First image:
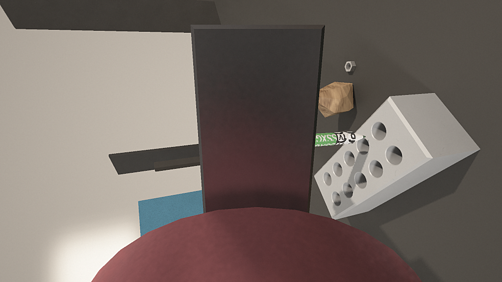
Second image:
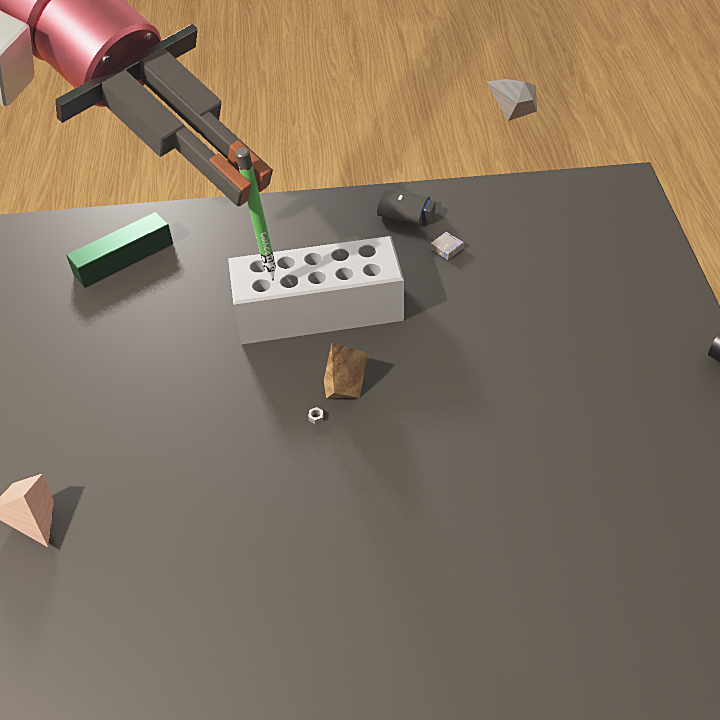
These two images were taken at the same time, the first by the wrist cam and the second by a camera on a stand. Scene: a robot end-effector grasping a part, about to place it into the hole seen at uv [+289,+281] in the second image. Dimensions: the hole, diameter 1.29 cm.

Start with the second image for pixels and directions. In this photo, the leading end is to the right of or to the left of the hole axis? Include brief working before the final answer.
Leading end at (273, 280), hole at (289, 281)
Gap along the axis ≈ 4.4 mm
Pushed straight in, it lands at (273, 285)
Its miss has a component of 16.0 px to the left
Scale that way ≈ 1.4 px/mm
Offset = 16.0 / 1.4 = 11.4 mm
Final answer: Left
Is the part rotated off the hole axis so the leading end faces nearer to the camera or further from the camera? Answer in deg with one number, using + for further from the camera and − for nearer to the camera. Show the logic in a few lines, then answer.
If it were straight, the part would be seen about 46° from end-on
It's seen about 45° from end-on
Its back end leans 46 - 45 = 1° nearer to the camera, so its leading end points further from the camera
Final answer: 1
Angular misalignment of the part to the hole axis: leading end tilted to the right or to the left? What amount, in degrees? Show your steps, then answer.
Leading end at (273, 280)
50 mm back along its center line: (260, 228)
If it were straight, that would be at (265, 227)
The difference has a component of 4.9 px to the left
At about 1.51 px/mm, that's 4.9 / 1.51 = 3.2 mm
Its back end leans asin(3.2 / 50) = 4° that way, so its leading end points to the right
Final answer: 4° right
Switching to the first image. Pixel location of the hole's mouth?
(362, 146)
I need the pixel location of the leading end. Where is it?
(365, 136)
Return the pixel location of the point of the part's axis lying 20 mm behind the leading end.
(343, 138)
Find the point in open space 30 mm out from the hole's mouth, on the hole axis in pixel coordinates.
(329, 150)
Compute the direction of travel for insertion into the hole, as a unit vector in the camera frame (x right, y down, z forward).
[0.94, -0.11, 0.33]
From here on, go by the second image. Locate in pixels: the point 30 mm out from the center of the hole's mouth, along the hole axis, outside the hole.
(285, 250)
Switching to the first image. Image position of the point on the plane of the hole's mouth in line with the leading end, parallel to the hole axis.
(370, 136)
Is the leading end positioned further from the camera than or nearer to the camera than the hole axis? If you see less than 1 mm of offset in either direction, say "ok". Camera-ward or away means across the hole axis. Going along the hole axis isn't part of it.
Nearer
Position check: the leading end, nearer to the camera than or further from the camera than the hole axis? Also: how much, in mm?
9.4 mm nearer
